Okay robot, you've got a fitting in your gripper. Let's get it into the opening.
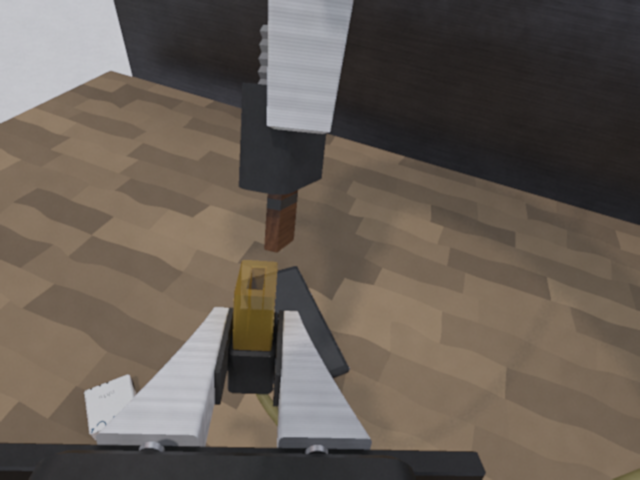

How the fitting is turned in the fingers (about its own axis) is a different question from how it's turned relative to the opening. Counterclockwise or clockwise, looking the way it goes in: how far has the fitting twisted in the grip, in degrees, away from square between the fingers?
clockwise, 22 degrees
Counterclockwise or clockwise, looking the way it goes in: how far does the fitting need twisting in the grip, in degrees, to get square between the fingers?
counterclockwise, 22 degrees
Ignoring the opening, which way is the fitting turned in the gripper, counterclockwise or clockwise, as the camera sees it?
It's turned clockwise in the gripper.
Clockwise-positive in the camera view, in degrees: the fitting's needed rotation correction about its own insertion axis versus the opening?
-22°
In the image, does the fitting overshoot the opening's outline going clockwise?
Yes.
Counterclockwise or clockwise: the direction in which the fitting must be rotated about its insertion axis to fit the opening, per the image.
counterclockwise
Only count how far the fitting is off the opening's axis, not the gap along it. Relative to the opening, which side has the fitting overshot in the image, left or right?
Right
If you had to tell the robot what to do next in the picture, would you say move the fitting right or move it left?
I'd say move it left.
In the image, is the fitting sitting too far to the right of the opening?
Yes
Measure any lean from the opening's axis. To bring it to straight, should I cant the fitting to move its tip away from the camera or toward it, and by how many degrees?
Tip away from the camera, 7°
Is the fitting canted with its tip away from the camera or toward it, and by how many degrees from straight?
Tip toward the camera, 7°
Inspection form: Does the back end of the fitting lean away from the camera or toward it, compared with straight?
The back end leans 7° away from the camera.
